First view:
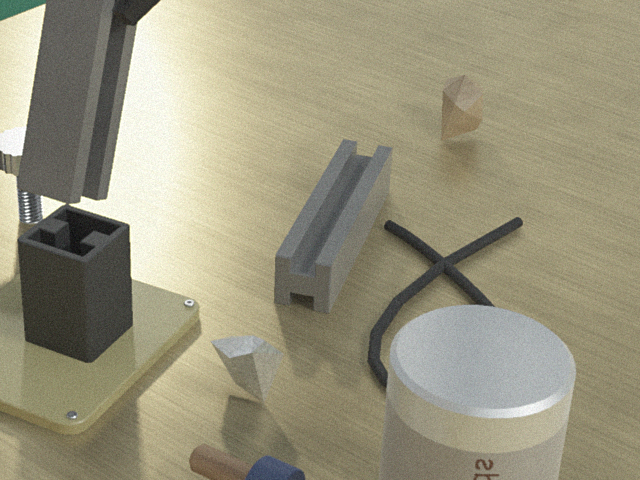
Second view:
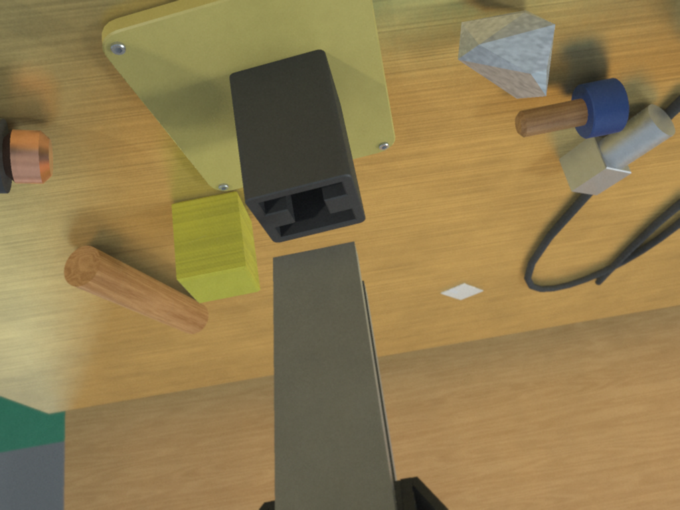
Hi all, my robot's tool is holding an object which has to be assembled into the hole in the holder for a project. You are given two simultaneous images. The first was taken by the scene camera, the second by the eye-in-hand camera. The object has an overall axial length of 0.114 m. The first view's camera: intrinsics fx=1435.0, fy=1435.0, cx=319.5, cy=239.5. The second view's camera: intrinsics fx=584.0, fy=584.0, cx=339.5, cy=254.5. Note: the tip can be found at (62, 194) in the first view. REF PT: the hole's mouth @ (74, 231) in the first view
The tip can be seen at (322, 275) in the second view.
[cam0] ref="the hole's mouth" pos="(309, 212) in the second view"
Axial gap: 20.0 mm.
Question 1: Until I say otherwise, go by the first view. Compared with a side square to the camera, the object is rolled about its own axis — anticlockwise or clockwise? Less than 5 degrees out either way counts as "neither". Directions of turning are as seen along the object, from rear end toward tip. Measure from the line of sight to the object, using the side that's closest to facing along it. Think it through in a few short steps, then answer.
Across its tip, its midline runs from (37, 186) to (87, 202)
Square to the camera, that would run from (30, 189) to (93, 199)
So it's rolled about 35° clockwise
Answer: clockwise
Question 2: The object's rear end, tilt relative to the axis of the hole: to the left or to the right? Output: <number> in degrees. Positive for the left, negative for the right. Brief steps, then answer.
Tip at (62, 194)
50 mm back along its center line: (83, 67)
If it were straight, that would be at (55, 77)
The difference has a component of 28.6 px to the right
At about 2.71 px/mm, that's 28.6 / 2.71 = 10.6 mm
Its rear end leans asin(10.6 / 50) = 12° that way, so its tip points to the left
Answer: -12
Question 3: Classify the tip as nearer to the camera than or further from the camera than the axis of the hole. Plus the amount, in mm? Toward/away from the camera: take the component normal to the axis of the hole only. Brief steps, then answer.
The first view: tip at (62, 194), hole at (74, 231)
The second view: tip at (322, 275), hole at (309, 212)
Let g be the gap along the axis, d the offset away from the first view's camera, and s the offset to the right in the first view
s ≈ -3.9 mm
In the first view it looks 14.6 mm out along the axis: 0.85 g + 0.52 d = 14.6
In the second view it looks 20.4 mm out along the axis: 0.88 g - 0.34 d - 0.34 s = 20.4
Solving: g = 19.9 mm, d = -4.5 mm
Answer: nearer, 4.5 mm
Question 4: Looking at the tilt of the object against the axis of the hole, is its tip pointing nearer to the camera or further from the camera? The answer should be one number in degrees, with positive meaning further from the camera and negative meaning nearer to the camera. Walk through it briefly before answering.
If it were straight, the object would be seen about 60° from end-on
It's seen about 78° from end-on
Its rear end leans 78 - 60 = 18° further from the camera, so its tip points nearer to the camera
Answer: -18
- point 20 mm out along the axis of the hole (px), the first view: (71, 188)
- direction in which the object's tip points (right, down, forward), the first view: [-0.20, 0.96, 0.20]
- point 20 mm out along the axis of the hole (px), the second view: (319, 268)
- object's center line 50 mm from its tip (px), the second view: (334, 417)
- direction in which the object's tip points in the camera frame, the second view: [-0.09, -0.70, 0.71]
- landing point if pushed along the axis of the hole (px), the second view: (312, 220)
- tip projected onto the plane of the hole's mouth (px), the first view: (64, 238)
